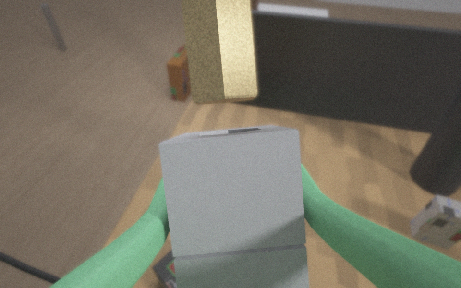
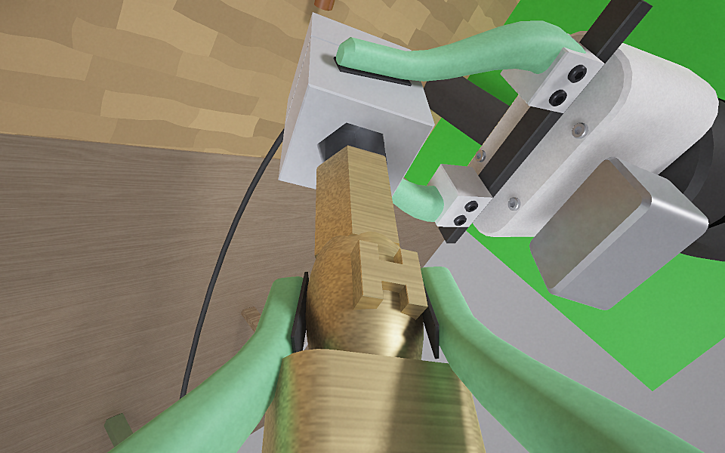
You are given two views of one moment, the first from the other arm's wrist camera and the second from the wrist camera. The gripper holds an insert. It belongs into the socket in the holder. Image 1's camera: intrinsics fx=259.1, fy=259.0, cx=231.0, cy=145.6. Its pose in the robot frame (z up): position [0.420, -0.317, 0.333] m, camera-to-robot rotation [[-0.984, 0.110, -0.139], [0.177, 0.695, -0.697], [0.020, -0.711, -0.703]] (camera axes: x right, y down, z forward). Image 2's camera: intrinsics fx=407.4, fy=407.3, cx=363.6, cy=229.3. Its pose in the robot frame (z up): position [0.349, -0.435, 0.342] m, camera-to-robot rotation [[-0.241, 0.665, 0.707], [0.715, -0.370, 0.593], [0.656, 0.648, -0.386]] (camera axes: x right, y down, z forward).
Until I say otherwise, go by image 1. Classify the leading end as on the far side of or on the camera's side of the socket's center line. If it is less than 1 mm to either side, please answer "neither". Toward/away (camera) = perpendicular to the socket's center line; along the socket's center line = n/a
neither
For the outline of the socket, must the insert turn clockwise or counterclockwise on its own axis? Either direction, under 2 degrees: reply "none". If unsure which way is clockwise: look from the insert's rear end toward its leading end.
none
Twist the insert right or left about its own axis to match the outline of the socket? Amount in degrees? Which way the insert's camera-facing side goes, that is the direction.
0.0 degrees
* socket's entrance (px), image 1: (228, 131)
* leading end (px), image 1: (225, 101)
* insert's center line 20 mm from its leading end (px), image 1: (217, 22)
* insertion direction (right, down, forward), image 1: [0.10, 0.99, 0.11]
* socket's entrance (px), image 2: (352, 154)
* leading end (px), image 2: (353, 175)
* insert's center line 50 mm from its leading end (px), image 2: (368, 378)
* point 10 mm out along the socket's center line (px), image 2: (354, 180)
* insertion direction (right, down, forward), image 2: [-0.06, -0.74, 0.67]
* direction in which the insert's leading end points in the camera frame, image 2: [-0.06, -0.74, 0.67]
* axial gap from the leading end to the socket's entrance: 8.1 mm
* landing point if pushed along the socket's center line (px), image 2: (352, 154)
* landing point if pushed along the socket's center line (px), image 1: (228, 131)
